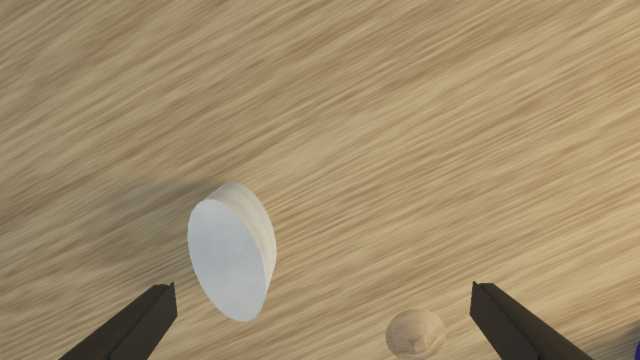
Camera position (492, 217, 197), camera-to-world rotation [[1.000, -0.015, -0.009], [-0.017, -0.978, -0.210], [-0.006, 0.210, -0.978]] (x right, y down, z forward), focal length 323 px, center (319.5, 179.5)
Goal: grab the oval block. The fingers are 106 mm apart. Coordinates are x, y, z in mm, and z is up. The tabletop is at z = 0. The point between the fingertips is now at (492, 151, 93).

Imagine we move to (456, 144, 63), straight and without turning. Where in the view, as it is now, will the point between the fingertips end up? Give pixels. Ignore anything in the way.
(244, 276)

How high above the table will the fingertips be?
63 mm

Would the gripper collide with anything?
No.

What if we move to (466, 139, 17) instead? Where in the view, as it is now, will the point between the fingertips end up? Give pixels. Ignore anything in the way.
(280, 246)

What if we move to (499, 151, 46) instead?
(337, 245)

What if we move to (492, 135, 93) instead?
(323, 337)

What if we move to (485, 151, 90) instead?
(305, 294)
